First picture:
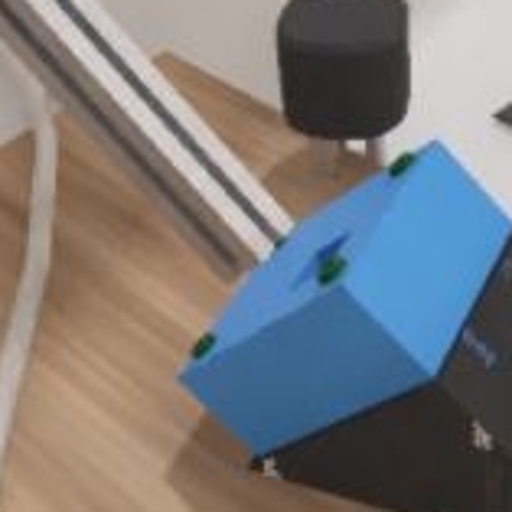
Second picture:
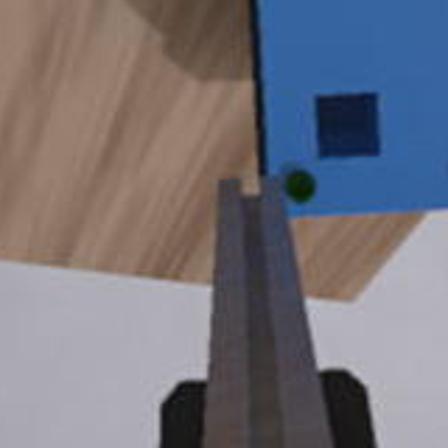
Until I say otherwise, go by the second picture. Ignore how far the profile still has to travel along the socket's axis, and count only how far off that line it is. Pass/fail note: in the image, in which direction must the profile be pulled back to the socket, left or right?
Right
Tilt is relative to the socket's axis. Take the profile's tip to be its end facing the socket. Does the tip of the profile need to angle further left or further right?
Further right
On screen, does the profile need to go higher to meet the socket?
Yes
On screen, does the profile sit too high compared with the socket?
No
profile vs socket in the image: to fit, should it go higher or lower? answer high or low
high
